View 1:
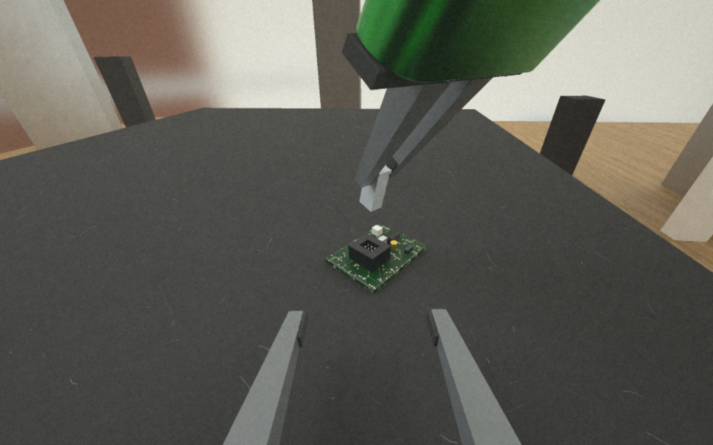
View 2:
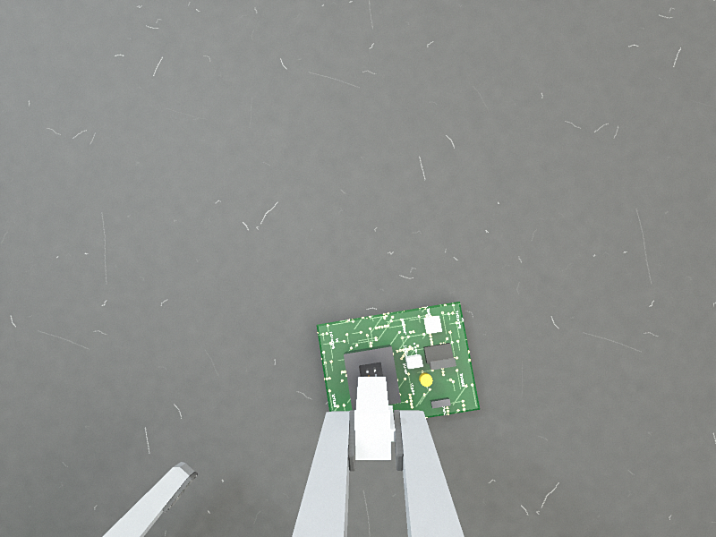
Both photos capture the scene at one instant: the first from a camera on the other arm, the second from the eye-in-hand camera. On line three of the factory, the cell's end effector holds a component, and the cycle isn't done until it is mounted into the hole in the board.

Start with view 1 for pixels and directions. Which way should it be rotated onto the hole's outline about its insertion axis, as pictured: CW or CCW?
CCW

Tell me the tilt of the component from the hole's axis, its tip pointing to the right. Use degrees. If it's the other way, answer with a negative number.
-8.6

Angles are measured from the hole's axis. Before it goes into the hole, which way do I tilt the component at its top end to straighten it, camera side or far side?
Far side

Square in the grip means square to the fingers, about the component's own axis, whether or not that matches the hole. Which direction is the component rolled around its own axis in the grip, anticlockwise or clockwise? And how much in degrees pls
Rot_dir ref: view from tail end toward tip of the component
0.0°

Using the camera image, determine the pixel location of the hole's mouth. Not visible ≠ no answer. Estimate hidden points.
(369, 245)

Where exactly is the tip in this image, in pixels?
(370, 204)

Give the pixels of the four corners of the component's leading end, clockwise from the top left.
(359, 202), (369, 198), (381, 207), (370, 212)

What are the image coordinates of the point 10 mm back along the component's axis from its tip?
(372, 191)

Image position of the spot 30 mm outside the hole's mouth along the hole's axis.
(370, 206)

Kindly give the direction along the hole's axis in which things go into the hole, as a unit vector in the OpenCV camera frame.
[0.02, 0.85, 0.53]

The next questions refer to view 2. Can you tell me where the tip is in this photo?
(372, 393)

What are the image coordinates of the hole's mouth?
(372, 378)

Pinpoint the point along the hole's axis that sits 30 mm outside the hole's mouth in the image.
(372, 392)

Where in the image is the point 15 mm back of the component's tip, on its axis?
(372, 415)

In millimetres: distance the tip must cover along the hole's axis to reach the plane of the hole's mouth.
31.2 mm

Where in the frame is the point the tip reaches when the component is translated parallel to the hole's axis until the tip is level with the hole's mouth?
(372, 378)

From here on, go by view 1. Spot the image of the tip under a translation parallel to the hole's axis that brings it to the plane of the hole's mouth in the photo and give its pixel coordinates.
(369, 245)

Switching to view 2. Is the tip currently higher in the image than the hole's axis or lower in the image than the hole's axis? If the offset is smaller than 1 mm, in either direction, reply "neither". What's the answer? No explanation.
neither
